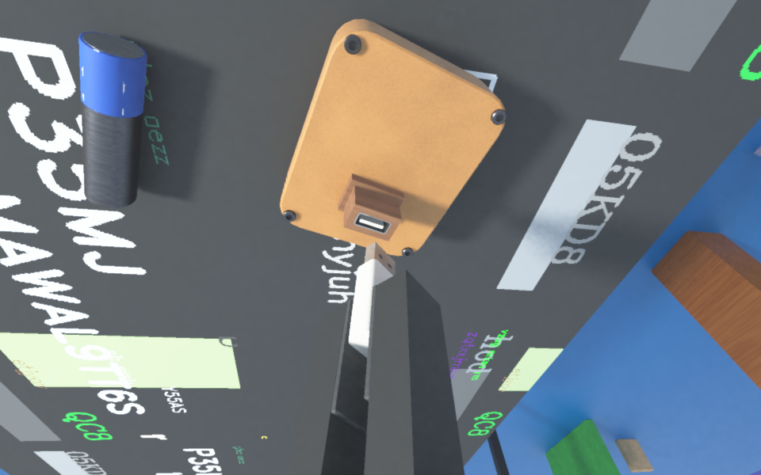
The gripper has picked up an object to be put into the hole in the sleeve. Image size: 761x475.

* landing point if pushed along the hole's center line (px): (379, 238)
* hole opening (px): (372, 223)
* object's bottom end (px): (380, 254)
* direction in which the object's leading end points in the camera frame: [0.03, -0.58, 0.82]

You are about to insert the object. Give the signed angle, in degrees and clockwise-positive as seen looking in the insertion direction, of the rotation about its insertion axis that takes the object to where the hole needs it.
-27°

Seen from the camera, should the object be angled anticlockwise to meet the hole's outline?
Yes
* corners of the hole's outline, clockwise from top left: (359, 213), (390, 223), (384, 233), (354, 223)

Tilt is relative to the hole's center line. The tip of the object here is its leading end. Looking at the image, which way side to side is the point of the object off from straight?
Right
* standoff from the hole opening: 9.4 mm
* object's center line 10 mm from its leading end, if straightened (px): (382, 273)
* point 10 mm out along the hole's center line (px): (374, 240)

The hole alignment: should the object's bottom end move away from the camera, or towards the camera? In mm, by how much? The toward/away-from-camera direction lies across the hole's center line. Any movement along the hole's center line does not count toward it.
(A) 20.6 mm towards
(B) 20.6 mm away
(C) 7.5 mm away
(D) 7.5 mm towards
D

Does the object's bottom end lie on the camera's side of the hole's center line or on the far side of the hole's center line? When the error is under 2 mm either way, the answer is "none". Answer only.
far side

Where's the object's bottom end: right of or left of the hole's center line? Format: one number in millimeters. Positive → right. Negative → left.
2.0

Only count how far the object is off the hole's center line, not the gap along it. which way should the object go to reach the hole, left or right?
left
